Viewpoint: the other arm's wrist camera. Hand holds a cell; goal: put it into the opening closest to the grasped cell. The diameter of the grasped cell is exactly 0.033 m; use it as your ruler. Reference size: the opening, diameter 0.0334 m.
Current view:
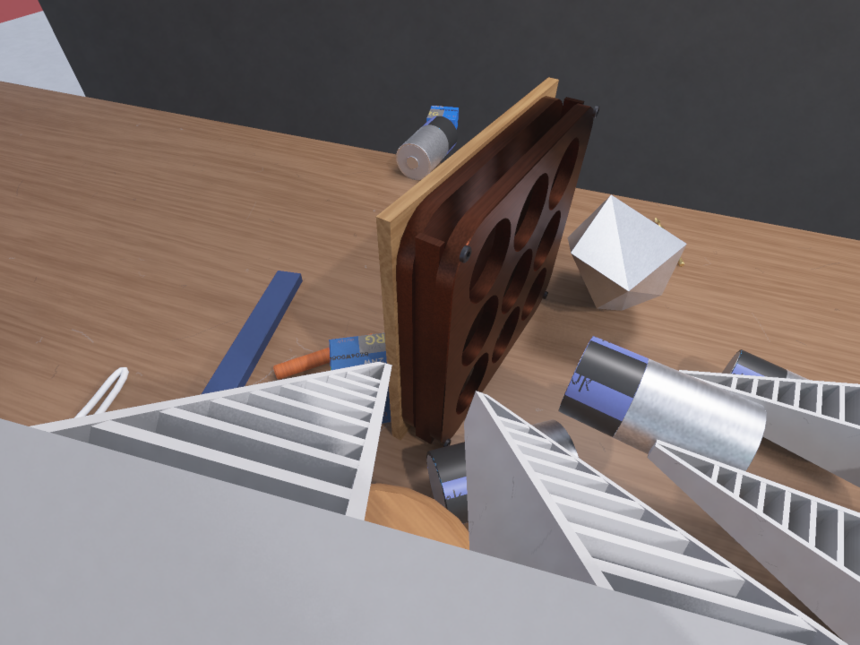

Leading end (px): [575, 373]
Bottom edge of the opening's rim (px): [464, 366]
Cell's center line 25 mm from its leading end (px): [638, 401]
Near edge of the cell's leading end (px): [573, 372]
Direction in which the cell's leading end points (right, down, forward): [-0.85, -0.39, 0.35]
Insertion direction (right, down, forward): [-0.85, -0.40, 0.35]
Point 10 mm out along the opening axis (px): [501, 340]
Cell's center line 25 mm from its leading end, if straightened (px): [638, 401]
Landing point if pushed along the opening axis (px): [480, 331]
